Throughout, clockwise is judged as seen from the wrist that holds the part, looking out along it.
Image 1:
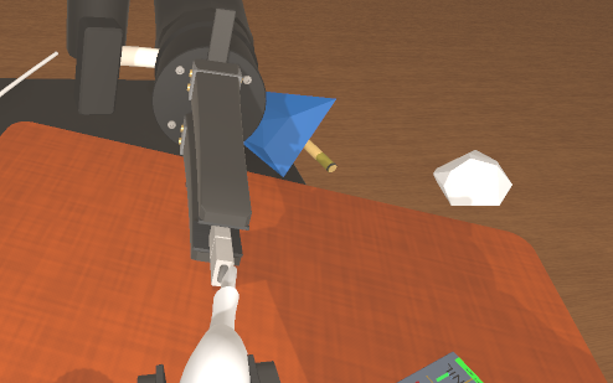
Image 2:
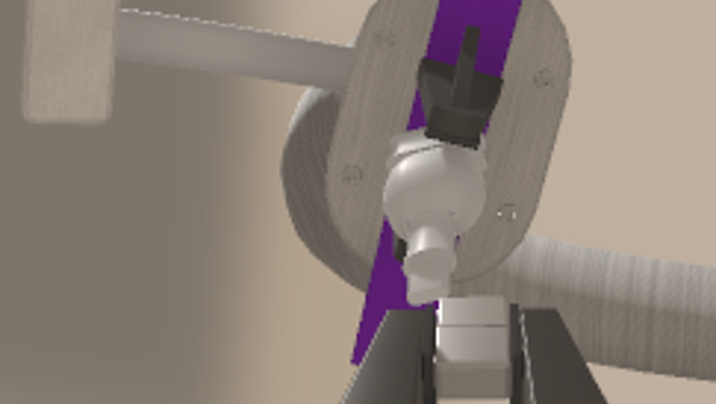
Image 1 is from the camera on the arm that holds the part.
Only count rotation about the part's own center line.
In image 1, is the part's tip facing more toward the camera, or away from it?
away

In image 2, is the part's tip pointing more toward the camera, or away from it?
toward

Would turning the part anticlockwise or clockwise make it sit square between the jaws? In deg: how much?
anticlockwise, 29.7°
